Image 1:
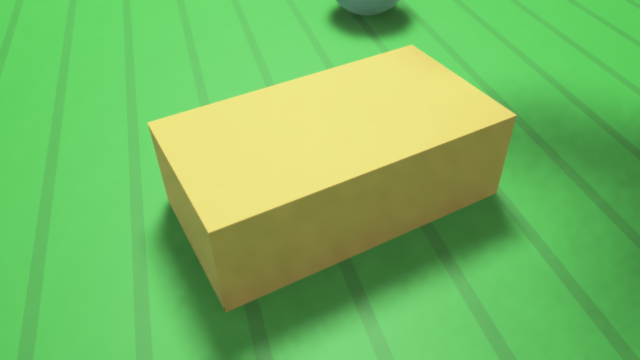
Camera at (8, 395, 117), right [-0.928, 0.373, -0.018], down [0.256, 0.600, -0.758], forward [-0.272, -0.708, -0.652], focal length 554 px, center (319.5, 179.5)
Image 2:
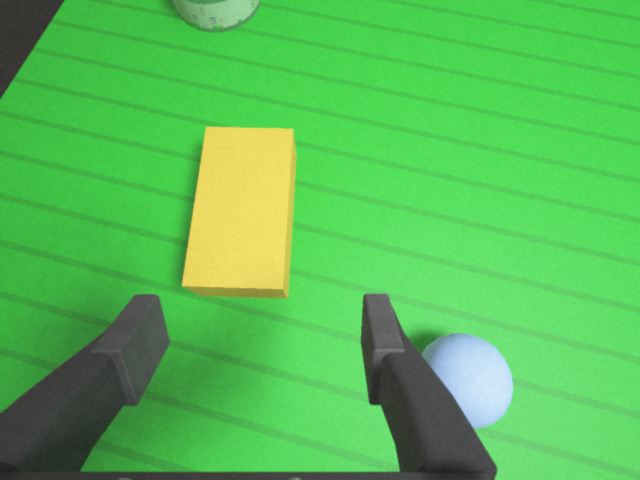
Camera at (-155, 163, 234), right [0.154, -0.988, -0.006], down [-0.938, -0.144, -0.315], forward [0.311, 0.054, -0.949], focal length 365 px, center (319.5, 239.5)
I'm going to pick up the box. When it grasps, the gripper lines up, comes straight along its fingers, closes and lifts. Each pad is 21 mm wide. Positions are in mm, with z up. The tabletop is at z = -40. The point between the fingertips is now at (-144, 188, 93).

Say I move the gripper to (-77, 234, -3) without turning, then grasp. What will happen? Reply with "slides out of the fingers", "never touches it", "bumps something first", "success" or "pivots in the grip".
success

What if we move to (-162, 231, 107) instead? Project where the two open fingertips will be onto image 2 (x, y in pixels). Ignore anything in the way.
(6, 348) and (229, 347)

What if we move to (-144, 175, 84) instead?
(204, 326) and (390, 326)

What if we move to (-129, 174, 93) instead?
(210, 287) and (401, 286)

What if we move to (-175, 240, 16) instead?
(114, 376) and (247, 375)

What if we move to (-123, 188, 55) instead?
(207, 286) and (358, 285)

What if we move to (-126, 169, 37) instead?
(251, 302) and (389, 302)

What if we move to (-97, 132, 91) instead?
(326, 228) and (506, 227)
